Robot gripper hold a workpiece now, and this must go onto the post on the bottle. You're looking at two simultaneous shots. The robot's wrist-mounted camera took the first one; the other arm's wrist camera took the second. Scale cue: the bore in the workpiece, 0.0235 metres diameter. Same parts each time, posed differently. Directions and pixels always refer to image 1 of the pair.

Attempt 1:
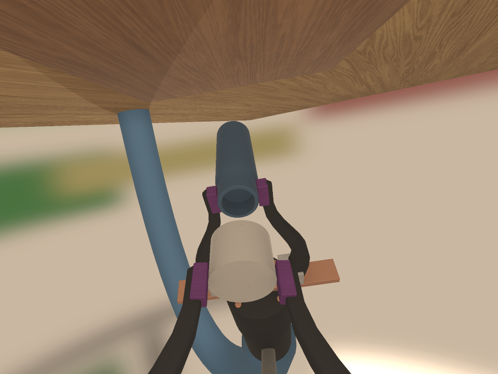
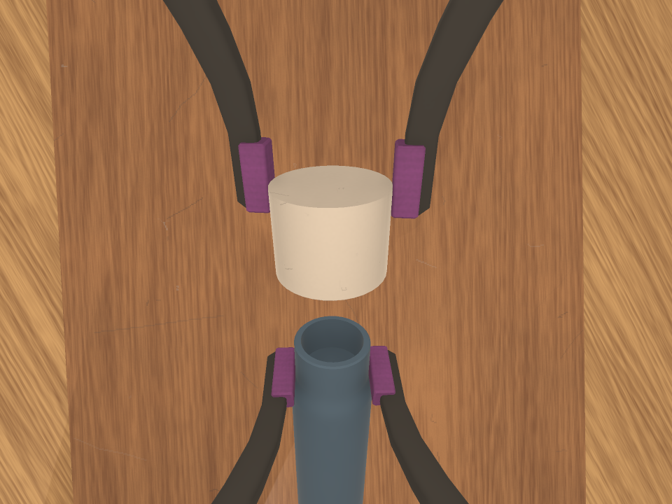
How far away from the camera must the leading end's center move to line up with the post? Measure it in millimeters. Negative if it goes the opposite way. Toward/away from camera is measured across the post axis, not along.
-2

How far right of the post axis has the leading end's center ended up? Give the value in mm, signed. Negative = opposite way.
0

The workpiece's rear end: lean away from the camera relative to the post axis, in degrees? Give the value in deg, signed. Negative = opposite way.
+0.6

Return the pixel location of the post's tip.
(238, 202)

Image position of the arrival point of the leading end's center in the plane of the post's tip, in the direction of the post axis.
(237, 206)

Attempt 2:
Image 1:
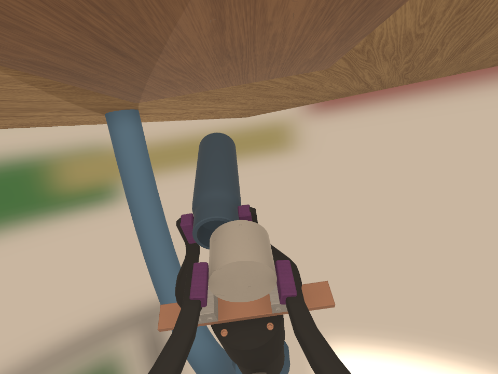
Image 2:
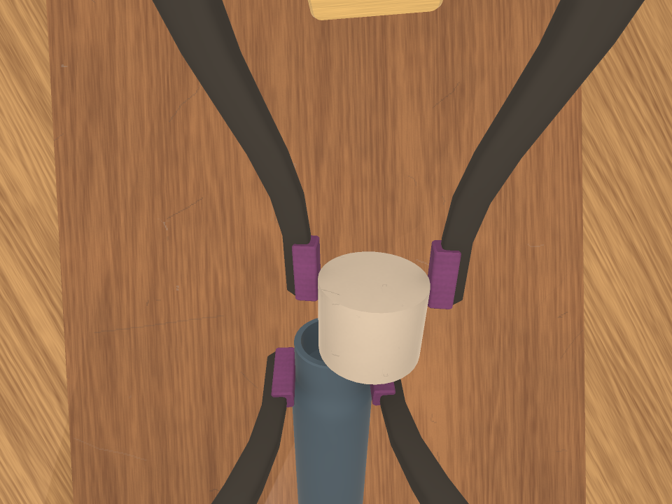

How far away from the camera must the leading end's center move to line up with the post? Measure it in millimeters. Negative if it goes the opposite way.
-3

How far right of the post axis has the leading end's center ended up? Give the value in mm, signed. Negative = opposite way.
+11

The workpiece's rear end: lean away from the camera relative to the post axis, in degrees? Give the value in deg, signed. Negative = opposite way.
0.0

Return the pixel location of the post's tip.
(216, 234)

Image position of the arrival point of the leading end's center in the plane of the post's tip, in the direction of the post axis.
(239, 238)

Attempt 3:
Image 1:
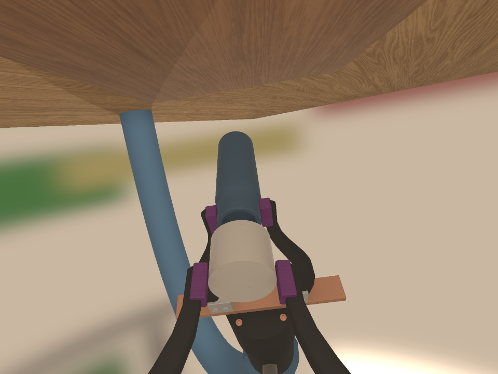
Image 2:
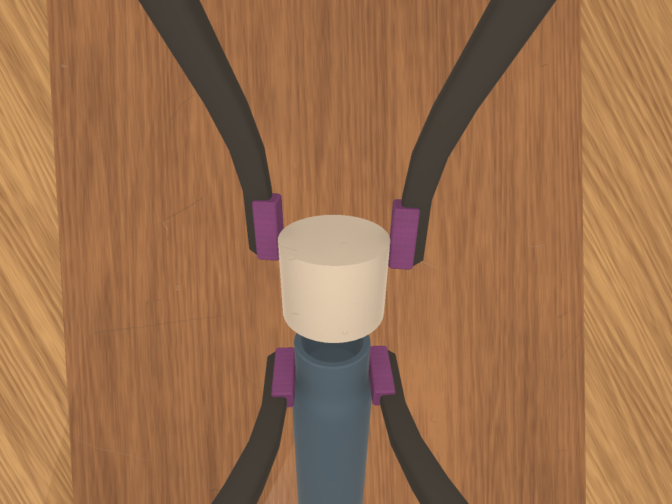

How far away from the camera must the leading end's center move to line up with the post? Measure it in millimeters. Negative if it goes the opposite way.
0

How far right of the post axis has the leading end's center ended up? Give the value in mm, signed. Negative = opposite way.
0

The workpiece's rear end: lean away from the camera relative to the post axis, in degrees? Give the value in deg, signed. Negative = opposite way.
+0.1

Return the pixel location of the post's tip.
(239, 225)

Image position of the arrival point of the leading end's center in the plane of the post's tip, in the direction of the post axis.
(239, 224)

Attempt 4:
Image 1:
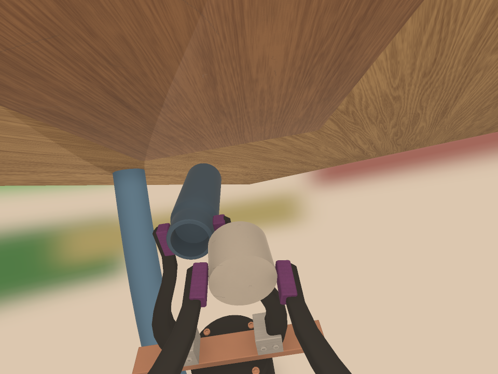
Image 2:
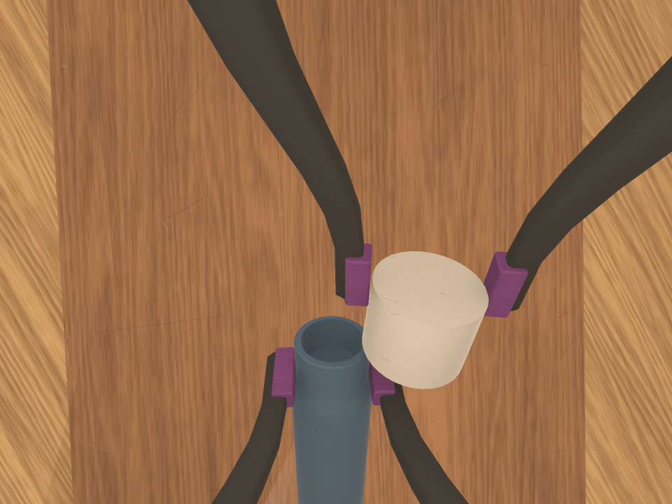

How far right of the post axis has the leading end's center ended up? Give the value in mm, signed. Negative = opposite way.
+23

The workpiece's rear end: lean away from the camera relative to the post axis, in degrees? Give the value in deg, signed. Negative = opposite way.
+6.0

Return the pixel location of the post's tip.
(190, 240)

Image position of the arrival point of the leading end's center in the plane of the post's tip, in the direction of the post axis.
(237, 242)

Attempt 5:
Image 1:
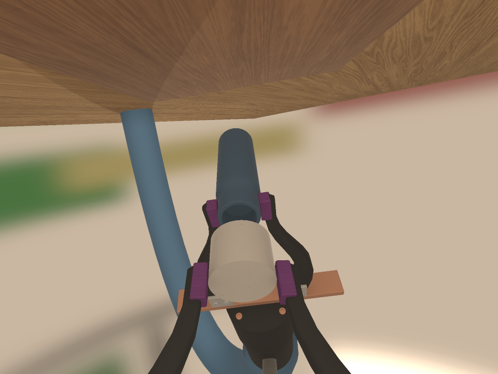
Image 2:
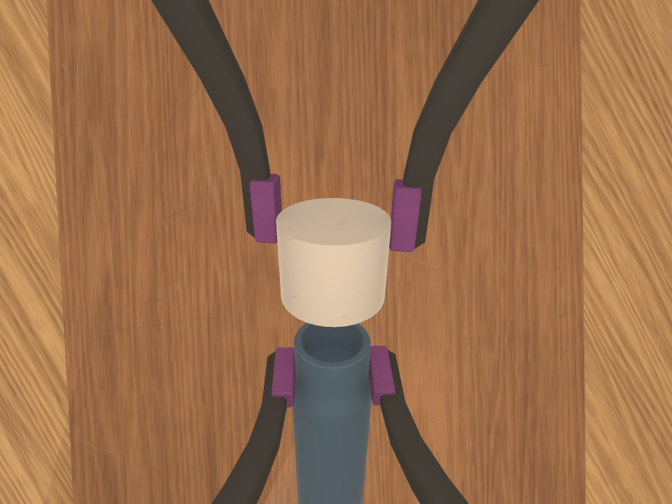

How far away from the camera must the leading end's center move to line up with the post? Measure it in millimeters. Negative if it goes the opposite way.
0

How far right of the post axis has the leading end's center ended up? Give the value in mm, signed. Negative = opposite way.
0

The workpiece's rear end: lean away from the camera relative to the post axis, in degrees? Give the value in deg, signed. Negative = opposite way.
0.0

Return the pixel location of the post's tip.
(239, 218)

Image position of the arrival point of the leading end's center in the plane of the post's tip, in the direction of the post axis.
(239, 218)

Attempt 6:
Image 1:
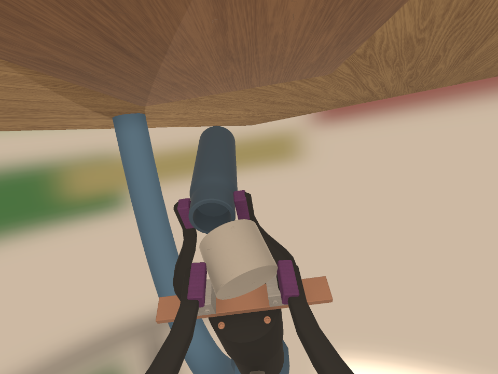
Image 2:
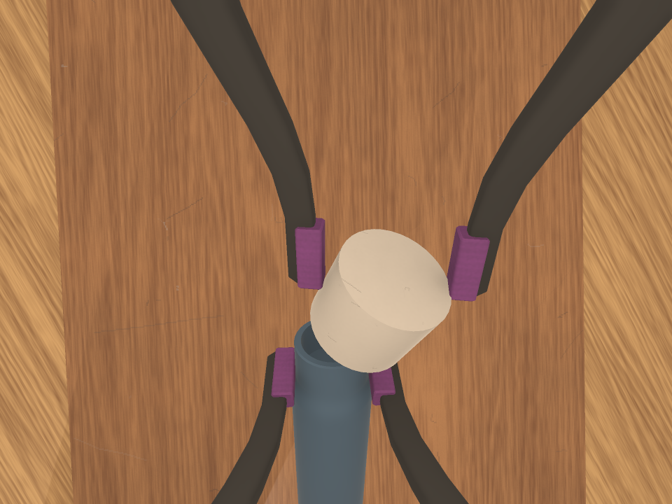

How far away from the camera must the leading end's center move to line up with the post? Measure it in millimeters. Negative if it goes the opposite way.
-3

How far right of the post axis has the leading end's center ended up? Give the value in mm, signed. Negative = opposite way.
+8

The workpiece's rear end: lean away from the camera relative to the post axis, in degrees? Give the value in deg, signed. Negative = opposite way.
+17.0

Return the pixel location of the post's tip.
(212, 217)

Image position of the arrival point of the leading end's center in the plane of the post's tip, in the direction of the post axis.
(228, 222)
